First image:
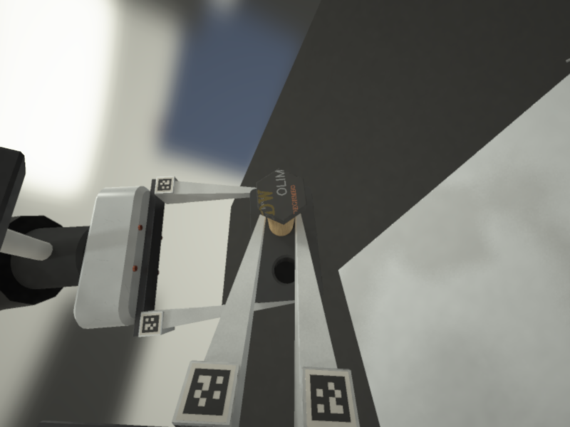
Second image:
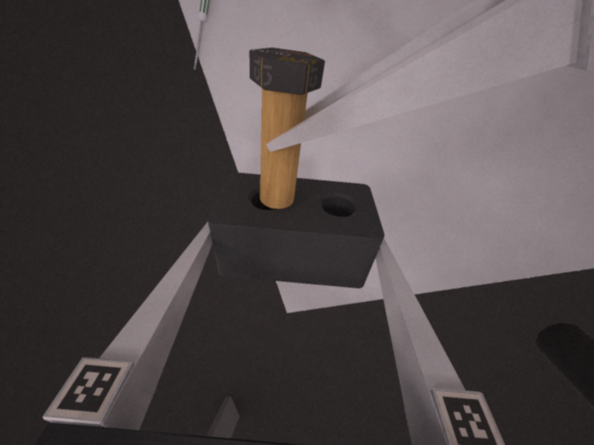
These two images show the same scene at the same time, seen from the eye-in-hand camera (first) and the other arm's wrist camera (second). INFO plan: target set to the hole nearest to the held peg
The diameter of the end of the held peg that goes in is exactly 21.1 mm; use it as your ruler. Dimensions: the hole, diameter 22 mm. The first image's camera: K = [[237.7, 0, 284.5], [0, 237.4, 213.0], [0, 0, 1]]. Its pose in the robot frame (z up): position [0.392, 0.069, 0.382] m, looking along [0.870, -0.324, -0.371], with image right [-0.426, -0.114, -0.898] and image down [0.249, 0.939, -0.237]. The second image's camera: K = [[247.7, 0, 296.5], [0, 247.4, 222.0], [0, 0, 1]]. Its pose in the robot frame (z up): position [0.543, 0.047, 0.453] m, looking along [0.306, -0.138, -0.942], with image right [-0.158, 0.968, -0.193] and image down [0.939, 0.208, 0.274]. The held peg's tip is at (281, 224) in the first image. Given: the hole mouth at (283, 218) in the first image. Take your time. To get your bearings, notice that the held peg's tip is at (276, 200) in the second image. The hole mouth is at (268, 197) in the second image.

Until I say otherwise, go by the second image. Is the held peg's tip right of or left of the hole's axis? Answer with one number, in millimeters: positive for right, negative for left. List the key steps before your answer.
Tip at (276, 200), hole at (268, 197)
Gap along the axis ≈ 0.6 mm
Pushed straight in, it lands at (276, 200)
Its miss has a component of 8.5 px right
Scale that way ≈ 1.58 px/mm
Offset = 8.5 / 1.58 = 5.4 mm
Answer: 5.4
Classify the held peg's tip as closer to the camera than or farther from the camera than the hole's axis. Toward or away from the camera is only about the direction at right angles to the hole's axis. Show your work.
The second image: tip at (276, 200), hole at (268, 197)
The first image: tip at (281, 224), hole at (283, 218)
Let g be the gap along the axis, d the offset away from the second image's camera, and s the offset to the right in the second image
s ≈ 5.3 mm
In the second image it looks -1.5 mm out along the axis: 0.82 g + 0.58 d - 0.01 s = -1.5
In the first image it looks -1.6 mm across the axis (right is positive): 0.96 d + 0.29 s = -1.6
Solving: g = 0.5 mm, d = -3.3 mm
Answer: Closer
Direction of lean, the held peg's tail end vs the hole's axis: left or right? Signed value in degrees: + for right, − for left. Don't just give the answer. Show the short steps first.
Tip at (276, 200)
50 mm back along its center line: (282, 119)
If it were straight, that would be at (278, 118)
The difference has a component of 4.2 px right
At about 2.02 px/mm, that's 4.2 / 2.02 = 2.1 mm
Its tail end leans asin(2.1 / 50) = 2° that way, so its tip points left
Answer: 2
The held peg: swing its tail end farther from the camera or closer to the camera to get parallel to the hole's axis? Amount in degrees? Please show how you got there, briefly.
Tip at (276, 200)
50 mm back along its center line: (282, 119)
If it were straight, that would be at (278, 118)
The difference has a component of 1.0 px closer to the camera
At about 0.69 px/mm, that's 1.0 / 0.69 = 1.4 mm
Its tail end leans asin(1.4 / 50) = 2° that way, so its tip points farther from the camera
Answer: 2° farther
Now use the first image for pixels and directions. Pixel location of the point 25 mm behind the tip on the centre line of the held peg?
(281, 217)
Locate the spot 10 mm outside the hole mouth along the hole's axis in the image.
(283, 215)
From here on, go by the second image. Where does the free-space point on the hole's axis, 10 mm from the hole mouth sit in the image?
(268, 184)
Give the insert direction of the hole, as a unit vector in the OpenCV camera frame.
[-0.07, 0.76, 0.65]
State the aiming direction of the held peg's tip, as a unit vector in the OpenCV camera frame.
[-0.11, 0.73, 0.67]
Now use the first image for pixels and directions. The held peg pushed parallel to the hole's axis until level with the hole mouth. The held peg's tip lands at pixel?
(281, 224)
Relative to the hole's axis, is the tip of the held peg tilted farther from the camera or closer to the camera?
Farther
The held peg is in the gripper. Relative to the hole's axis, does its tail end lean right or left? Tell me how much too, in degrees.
1° left
